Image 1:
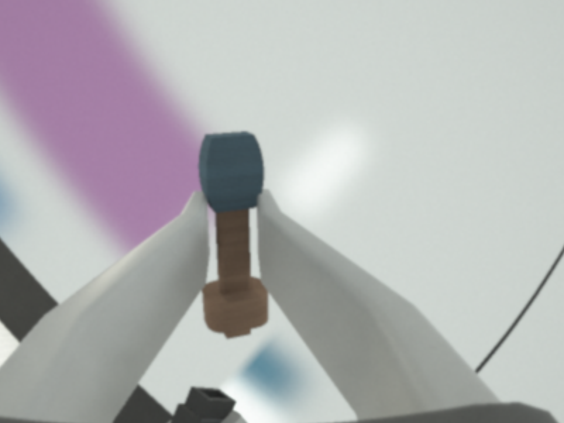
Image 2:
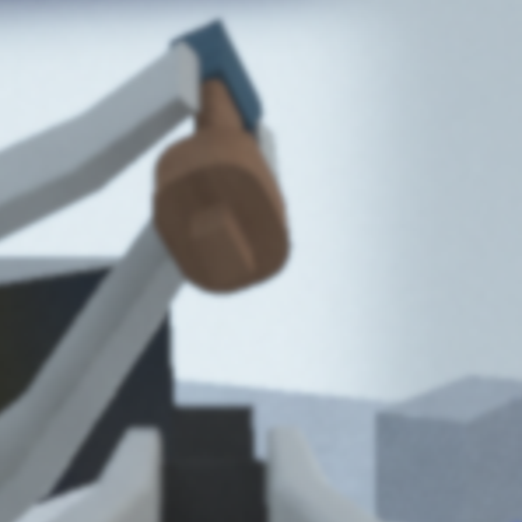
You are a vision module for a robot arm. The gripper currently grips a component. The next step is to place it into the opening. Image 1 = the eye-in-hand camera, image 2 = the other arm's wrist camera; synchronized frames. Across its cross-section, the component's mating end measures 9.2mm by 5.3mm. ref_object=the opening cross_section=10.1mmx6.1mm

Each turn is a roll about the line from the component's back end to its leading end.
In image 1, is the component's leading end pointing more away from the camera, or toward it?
Away

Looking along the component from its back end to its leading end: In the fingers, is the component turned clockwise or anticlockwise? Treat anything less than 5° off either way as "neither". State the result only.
Anticlockwise
